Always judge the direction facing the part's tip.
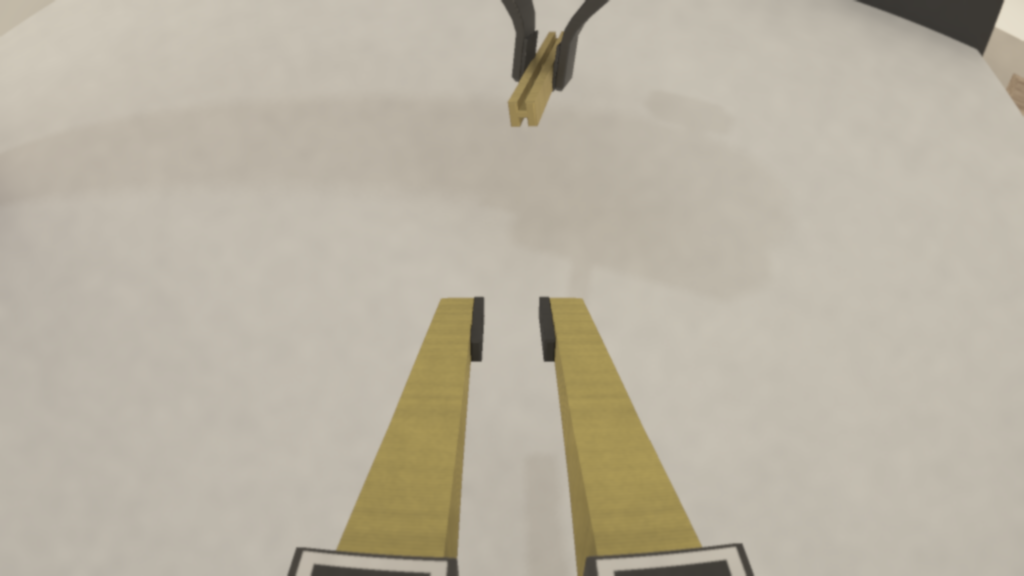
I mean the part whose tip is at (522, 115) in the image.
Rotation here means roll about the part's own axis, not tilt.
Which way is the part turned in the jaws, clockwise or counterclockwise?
counterclockwise
